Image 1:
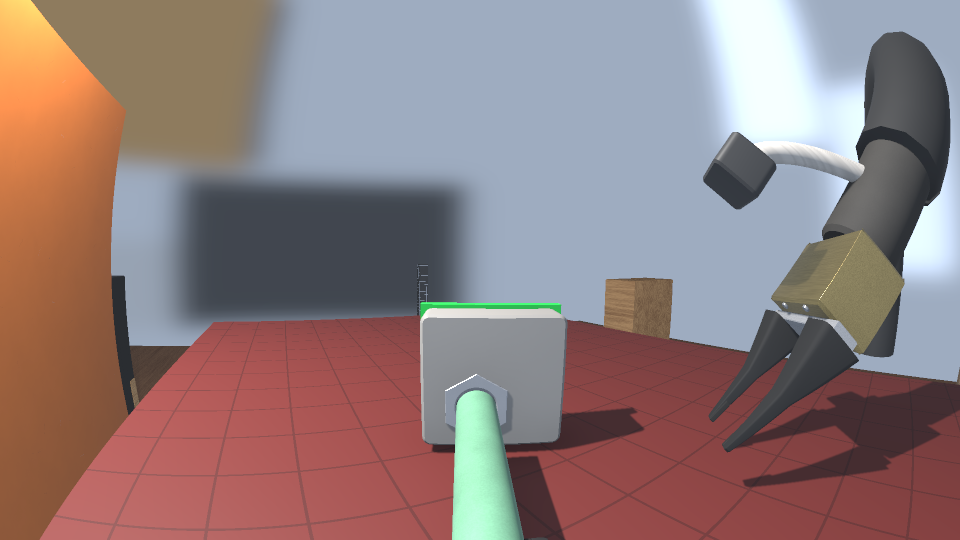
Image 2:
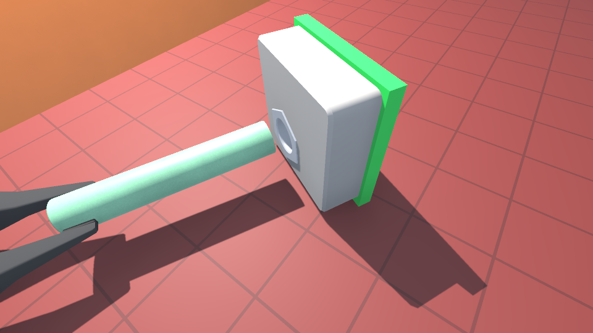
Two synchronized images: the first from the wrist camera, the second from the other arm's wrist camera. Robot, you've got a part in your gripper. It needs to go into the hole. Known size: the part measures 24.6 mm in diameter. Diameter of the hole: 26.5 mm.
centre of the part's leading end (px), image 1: [476, 408]
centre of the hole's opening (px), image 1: [476, 407]
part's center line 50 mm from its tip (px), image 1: [479, 449]
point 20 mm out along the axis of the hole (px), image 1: [477, 420]
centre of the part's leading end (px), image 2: [268, 136]
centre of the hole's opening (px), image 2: [283, 136]
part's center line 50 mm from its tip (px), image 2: [201, 163]
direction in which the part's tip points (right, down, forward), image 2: [0.89, -0.39, 0.23]
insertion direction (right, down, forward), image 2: [0.89, -0.37, 0.26]
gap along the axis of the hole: 11.6 mm
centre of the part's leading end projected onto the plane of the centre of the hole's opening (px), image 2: [283, 131]
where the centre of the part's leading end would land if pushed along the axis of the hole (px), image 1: [475, 401]

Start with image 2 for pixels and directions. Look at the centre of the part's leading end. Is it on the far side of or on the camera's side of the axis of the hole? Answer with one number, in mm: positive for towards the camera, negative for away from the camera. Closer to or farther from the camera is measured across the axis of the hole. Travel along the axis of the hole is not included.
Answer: +2.6

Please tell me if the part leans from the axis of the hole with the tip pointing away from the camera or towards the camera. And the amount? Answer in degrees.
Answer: towards, 1 deg

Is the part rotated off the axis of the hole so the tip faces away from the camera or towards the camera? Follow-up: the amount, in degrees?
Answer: towards, 1 deg

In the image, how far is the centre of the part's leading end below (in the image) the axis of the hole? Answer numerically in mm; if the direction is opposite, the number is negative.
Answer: -3.2

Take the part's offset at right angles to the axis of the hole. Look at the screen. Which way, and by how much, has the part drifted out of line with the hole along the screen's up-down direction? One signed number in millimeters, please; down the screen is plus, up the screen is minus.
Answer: -3.2 mm
